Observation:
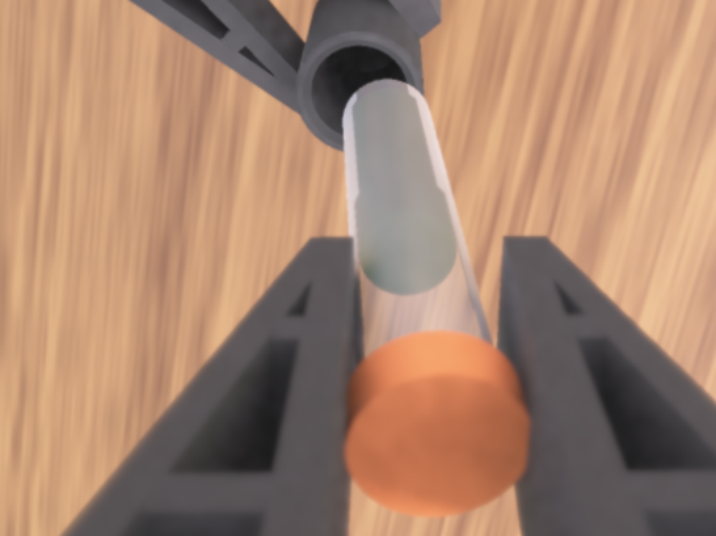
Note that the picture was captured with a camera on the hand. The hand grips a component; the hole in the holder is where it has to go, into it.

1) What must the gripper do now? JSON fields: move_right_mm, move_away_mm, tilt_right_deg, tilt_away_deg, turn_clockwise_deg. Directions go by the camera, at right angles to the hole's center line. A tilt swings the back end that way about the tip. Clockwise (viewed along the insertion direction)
{"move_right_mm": -4.4, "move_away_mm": 0.3, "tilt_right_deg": -4, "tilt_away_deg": 1, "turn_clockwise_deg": 0}
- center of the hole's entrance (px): [359, 95]
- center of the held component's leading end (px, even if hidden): [386, 119]
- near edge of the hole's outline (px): [361, 48]
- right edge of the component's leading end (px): [425, 120]
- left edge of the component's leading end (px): [347, 118]
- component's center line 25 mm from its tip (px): [398, 191]
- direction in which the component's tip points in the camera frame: [-0.07, -0.54, 0.84]
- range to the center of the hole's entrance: 15.3 cm
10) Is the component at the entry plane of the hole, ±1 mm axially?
no
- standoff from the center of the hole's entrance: 10 mm
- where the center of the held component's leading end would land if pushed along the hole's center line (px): [386, 95]
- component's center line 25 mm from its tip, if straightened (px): [385, 194]
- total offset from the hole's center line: 4 mm
